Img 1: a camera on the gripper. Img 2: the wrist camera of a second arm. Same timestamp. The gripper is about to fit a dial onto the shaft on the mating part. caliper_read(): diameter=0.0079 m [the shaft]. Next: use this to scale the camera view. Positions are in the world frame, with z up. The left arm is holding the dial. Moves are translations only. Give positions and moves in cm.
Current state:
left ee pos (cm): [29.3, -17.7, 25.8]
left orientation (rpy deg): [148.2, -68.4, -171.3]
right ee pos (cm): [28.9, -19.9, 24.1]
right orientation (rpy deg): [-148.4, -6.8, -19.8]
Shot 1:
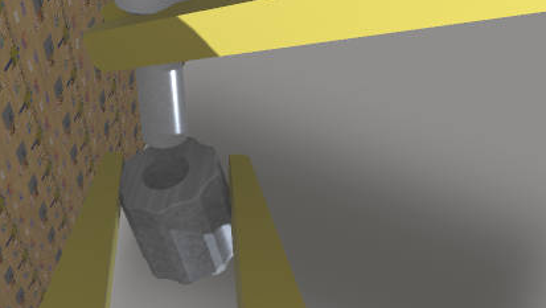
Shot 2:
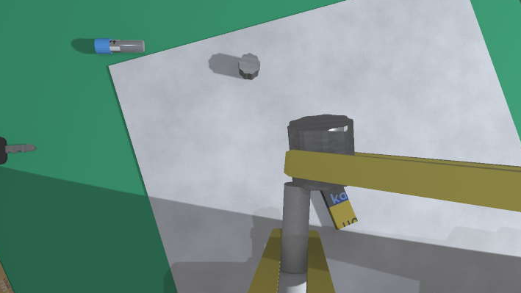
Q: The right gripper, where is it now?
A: [28.9, -19.9, 24.1]
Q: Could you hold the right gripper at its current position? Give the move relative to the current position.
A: [0.0, 0.0, 0.0]
